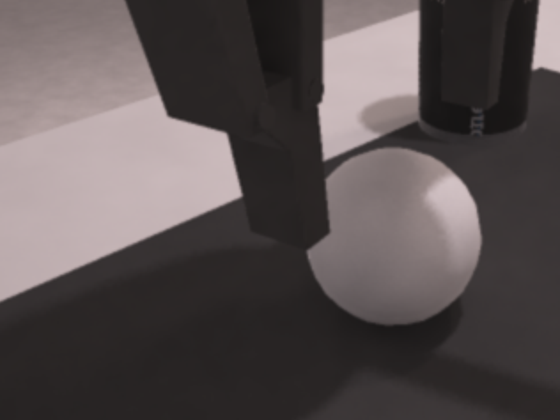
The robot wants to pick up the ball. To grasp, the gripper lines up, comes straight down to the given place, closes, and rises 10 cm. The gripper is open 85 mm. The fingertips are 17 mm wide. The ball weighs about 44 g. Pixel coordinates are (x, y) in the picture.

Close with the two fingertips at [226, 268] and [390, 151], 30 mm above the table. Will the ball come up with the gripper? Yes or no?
No
